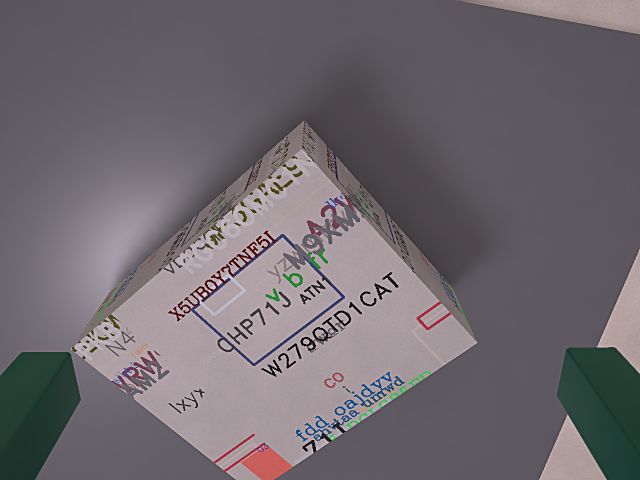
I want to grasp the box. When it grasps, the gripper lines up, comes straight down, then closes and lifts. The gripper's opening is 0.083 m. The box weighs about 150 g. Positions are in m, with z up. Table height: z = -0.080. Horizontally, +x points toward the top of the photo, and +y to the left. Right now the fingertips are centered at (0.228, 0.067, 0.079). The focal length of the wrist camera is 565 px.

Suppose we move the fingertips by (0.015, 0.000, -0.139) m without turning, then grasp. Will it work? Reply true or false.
false

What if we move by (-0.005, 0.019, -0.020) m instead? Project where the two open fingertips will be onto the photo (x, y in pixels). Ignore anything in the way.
(27, 334) and (428, 330)

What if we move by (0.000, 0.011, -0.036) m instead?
(91, 278) and (453, 276)

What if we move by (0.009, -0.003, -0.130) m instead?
(213, 140) and (434, 138)

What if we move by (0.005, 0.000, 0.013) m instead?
(36, 405) and (601, 400)
